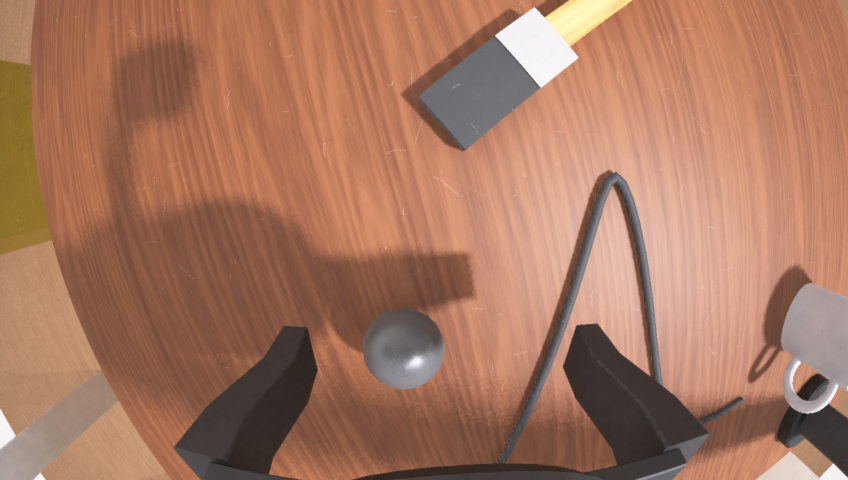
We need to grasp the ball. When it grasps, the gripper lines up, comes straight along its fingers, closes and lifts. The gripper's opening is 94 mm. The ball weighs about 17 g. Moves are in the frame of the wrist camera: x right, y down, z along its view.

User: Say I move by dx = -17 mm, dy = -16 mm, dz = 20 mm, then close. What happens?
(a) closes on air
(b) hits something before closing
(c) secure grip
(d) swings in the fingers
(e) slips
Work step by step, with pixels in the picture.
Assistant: Open fingertips: (287, 298) and (514, 299)
Their height above the table: 33 mm
Way in: clear.
Between the pads: nothing. They close 2 mm to the side of it.
Answer: a

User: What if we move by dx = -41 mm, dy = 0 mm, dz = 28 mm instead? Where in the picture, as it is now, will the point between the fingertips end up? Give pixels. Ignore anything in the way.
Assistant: (344, 332)

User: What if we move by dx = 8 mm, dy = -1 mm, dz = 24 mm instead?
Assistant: (460, 333)
